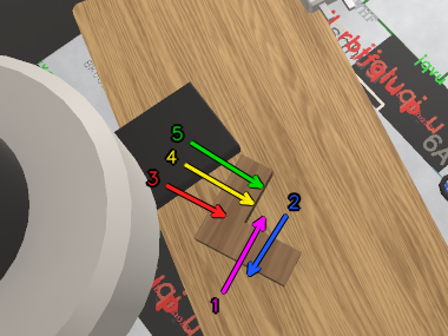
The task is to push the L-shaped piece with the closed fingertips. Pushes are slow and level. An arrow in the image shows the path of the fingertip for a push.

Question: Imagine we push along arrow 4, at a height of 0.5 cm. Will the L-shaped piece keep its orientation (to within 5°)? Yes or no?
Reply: No

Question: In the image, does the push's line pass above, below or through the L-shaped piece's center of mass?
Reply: Above it

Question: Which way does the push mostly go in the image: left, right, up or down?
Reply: right

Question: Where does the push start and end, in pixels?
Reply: From (186, 165) to (251, 202)
